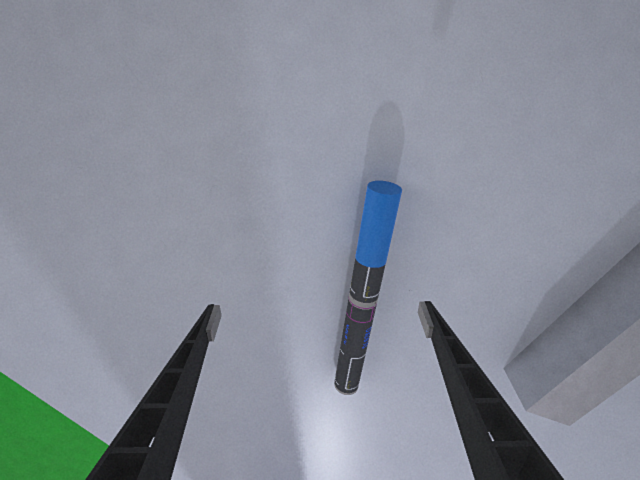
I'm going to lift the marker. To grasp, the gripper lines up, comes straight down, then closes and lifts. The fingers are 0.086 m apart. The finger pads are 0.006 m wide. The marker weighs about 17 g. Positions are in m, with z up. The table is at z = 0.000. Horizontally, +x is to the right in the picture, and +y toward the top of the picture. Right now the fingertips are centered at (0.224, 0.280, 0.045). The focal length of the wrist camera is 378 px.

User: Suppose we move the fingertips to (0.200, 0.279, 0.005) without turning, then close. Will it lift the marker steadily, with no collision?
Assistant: No.

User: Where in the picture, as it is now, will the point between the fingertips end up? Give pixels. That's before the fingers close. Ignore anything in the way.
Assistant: (274, 259)
